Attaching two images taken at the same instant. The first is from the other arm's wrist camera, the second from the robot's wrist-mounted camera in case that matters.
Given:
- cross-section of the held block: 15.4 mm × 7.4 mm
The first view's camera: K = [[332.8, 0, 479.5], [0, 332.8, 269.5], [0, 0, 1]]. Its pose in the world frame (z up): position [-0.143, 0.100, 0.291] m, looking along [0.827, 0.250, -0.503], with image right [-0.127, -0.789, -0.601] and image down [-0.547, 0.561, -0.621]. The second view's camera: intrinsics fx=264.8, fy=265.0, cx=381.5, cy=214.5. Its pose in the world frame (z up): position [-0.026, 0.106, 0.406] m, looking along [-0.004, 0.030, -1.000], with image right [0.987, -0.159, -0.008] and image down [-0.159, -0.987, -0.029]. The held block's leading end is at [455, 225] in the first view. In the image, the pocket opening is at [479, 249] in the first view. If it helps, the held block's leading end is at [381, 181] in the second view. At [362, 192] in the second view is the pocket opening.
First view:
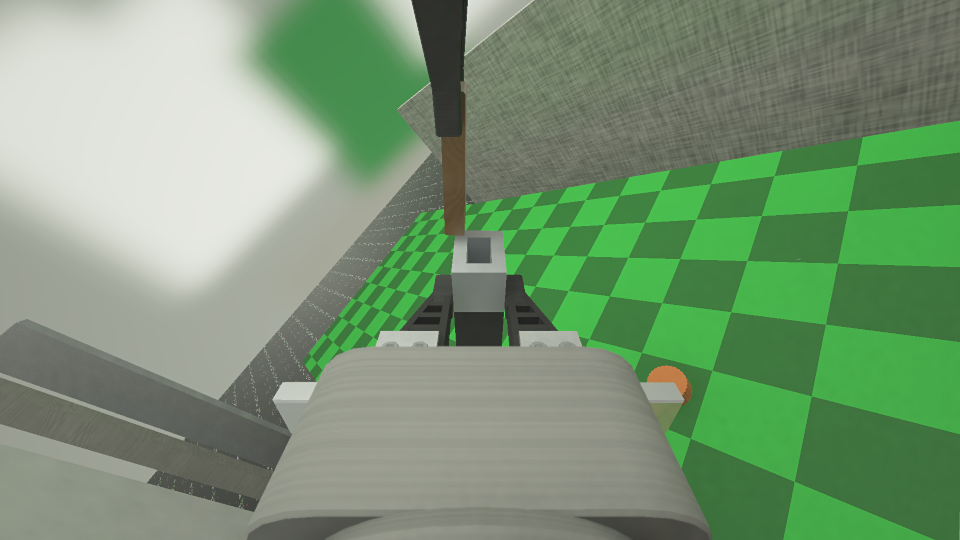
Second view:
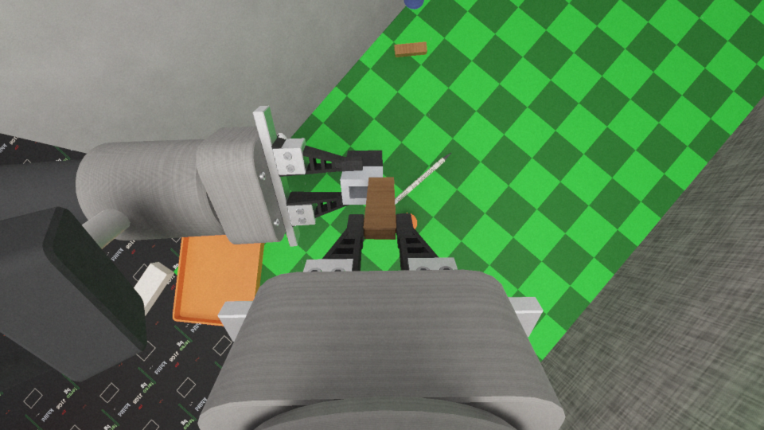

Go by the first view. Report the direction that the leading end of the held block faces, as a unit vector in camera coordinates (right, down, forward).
[-0.04, 0.77, 0.63]
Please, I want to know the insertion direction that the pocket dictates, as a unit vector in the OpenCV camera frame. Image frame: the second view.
[0.00, -0.58, 0.81]
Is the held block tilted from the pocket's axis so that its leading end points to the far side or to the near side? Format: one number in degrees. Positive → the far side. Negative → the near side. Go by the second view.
-2
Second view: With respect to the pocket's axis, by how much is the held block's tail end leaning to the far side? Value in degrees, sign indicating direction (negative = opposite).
2
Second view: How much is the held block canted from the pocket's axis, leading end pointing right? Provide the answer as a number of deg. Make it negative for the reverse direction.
1
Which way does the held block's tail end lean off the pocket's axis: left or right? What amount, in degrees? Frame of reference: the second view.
left, 1°
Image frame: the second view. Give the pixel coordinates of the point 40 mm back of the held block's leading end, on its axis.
[380, 222]
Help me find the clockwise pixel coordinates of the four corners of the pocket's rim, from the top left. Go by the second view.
[348, 186], [375, 186], [375, 198], [349, 198]
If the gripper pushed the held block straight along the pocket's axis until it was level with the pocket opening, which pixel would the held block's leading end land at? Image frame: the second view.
[381, 179]
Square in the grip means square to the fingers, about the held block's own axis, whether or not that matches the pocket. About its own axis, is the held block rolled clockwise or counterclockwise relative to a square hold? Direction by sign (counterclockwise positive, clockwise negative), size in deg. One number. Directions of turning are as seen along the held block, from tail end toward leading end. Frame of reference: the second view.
0
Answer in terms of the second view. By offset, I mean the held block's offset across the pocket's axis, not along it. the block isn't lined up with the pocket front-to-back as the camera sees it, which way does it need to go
back, away from the camera
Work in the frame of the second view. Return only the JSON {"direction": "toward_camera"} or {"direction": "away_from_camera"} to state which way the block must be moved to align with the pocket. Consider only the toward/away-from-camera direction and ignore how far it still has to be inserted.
{"direction": "away_from_camera"}
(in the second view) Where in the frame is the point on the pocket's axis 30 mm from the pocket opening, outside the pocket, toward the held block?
[359, 219]
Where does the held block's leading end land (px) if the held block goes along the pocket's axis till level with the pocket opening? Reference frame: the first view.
[456, 231]
